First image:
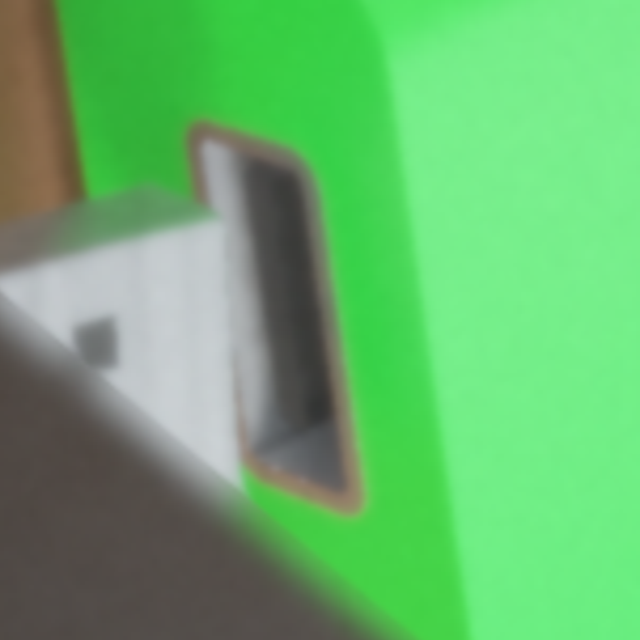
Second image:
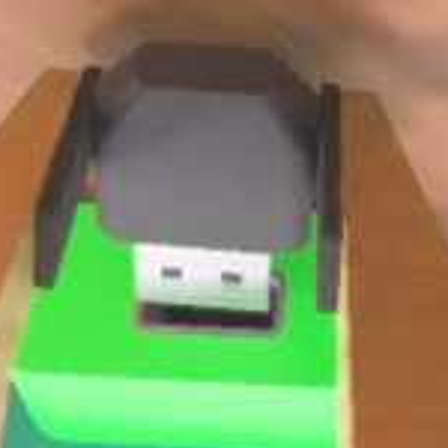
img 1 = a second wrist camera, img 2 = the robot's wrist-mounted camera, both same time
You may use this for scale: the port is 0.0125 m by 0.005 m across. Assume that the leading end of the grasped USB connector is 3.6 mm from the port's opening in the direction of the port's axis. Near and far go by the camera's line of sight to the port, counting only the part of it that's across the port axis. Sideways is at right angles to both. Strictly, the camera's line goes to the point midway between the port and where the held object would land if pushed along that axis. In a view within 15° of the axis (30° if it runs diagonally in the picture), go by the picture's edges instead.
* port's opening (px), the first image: (275, 317)
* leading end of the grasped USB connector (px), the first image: (199, 360)
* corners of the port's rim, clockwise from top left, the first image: (201, 138), (301, 171), (350, 497), (251, 457)
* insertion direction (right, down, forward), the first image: [0.81, -0.30, 0.50]
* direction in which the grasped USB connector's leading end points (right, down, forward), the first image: [0.89, -0.17, 0.43]
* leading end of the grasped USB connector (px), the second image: (203, 284)
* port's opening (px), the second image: (209, 301)
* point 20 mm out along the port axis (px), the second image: (180, 205)
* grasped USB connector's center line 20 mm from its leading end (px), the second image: (205, 163)
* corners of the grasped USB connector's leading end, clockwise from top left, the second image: (140, 257), (270, 268), (267, 313), (135, 301)
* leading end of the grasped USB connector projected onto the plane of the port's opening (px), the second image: (208, 300)
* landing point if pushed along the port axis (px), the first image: (275, 320)
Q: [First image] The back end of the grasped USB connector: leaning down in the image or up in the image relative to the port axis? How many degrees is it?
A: 9.3 degrees up
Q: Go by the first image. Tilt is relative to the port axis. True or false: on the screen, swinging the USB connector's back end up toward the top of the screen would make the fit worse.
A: True
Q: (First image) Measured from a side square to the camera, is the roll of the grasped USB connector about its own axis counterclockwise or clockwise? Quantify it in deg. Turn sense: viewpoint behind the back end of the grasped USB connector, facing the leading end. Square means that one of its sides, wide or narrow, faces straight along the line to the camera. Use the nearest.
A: 25.9 degrees clockwise
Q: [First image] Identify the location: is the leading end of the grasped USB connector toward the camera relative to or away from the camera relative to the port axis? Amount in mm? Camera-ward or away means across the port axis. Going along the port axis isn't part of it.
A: 0 mm
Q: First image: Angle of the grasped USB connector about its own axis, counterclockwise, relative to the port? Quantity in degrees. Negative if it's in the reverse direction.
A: 0.7
